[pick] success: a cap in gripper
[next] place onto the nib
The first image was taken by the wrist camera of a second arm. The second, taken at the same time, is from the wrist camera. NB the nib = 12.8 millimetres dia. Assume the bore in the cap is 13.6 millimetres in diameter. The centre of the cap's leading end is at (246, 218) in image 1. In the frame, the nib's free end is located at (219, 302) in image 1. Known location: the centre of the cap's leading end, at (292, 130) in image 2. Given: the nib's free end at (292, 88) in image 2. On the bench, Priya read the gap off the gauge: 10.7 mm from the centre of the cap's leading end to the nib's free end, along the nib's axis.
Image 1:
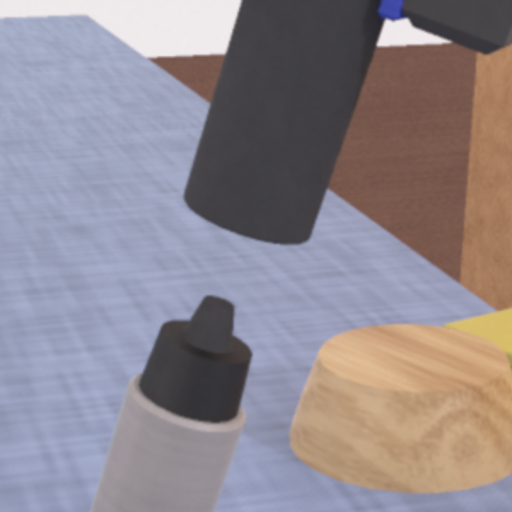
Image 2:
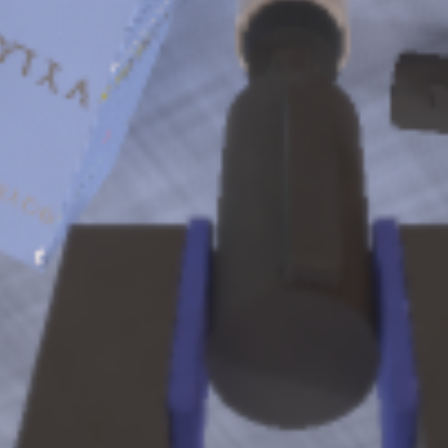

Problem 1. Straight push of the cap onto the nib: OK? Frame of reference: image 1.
Yes. It's lined up and straight, so guide it straight on.
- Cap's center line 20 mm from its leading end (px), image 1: (301, 46)
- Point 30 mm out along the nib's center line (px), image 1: (299, 52)
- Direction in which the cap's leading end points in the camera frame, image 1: [-0.30, 0.84, 0.45]
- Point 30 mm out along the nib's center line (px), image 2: (292, 222)
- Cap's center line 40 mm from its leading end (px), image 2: (292, 348)
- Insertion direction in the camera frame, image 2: [0.00, -0.58, 0.81]
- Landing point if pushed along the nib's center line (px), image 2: (292, 88)
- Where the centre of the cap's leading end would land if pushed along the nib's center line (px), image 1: (219, 302)
